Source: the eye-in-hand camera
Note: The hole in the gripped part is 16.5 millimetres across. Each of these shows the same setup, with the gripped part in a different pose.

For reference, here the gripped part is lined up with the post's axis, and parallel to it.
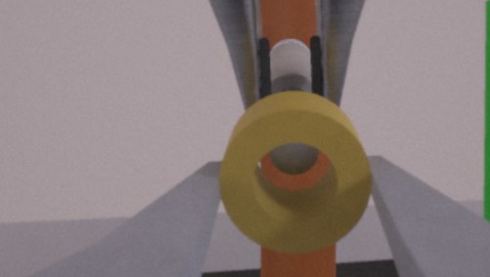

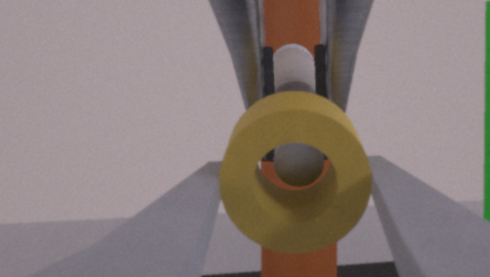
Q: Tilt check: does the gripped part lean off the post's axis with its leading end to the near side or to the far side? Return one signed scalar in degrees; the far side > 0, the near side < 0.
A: 0
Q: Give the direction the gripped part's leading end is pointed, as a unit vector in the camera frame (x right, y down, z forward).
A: [0.02, -0.20, 0.98]
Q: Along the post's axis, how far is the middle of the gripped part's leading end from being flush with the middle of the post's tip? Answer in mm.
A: 0.2 mm
